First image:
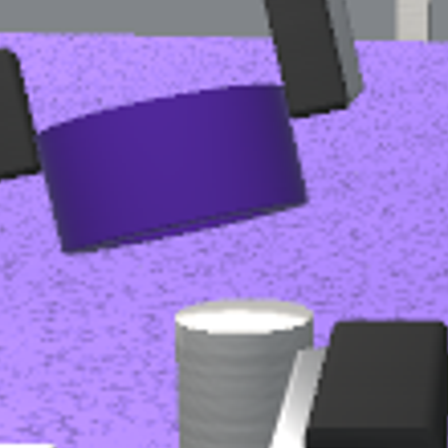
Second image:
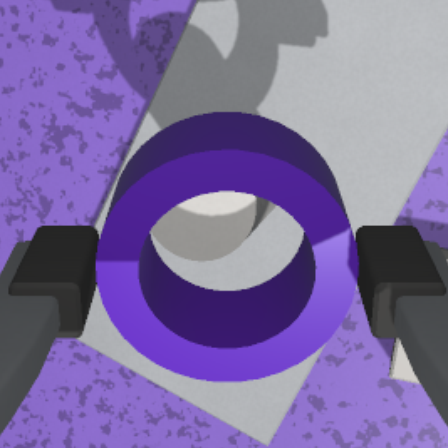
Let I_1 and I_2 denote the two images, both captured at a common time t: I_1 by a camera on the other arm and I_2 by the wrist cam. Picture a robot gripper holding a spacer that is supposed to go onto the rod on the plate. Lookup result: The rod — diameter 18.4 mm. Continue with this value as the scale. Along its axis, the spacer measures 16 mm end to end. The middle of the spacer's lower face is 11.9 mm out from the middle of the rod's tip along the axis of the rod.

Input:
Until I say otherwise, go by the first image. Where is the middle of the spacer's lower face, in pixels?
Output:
[188, 229]
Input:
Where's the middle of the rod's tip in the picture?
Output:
[244, 315]
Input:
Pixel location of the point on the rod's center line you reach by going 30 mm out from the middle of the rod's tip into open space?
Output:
[239, 92]
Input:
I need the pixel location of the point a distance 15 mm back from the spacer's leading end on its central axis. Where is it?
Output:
[162, 118]
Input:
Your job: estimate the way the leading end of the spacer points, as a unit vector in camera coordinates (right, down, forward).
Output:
[0.22, 0.97, 0.06]
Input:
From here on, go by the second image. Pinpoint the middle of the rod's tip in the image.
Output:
[198, 204]
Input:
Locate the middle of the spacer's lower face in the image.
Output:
[227, 222]
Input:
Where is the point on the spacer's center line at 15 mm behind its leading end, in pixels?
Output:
[227, 271]
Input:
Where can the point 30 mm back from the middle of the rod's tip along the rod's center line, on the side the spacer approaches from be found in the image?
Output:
[140, 244]
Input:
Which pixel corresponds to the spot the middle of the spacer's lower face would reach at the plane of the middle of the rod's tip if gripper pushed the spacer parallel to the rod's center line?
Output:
[242, 208]
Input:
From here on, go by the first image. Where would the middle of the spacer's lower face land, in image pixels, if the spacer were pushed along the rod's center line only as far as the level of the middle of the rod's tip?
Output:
[190, 315]
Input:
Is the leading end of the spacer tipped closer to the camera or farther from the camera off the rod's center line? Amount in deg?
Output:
Closer, 14°
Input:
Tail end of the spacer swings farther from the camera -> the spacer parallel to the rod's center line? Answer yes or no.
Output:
No
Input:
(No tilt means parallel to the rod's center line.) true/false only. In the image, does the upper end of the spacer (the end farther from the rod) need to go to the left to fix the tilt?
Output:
false
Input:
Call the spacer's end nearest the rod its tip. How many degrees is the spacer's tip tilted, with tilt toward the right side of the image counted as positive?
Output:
11°
